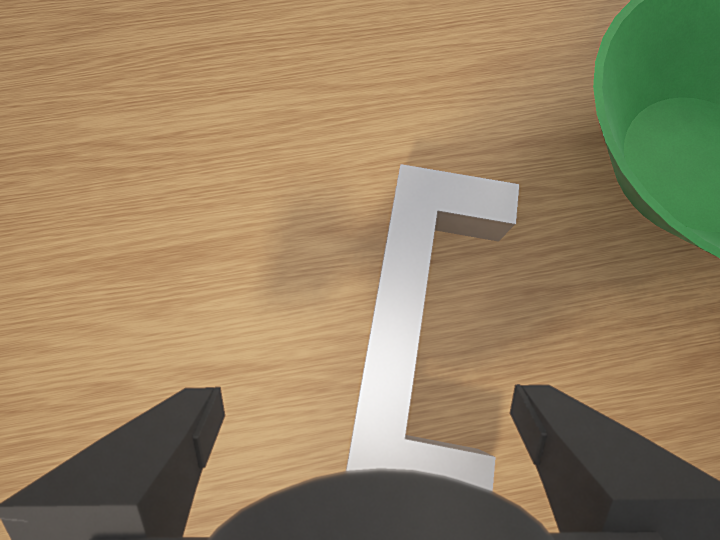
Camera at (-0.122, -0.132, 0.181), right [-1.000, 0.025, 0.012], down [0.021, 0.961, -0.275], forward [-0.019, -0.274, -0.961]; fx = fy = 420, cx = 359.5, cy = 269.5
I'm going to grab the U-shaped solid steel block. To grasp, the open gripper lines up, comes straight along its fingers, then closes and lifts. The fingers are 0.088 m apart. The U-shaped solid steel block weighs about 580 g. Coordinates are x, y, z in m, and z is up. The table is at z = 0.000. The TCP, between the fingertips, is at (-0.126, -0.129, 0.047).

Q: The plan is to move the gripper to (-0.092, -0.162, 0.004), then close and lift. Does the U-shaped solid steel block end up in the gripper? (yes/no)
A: no

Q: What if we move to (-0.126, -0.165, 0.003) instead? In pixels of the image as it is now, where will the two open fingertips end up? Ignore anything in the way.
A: (259, 309) and (464, 308)

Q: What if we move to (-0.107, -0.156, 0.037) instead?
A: (182, 319) and (438, 318)

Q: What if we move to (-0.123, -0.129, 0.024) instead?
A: (234, 399) and (480, 397)
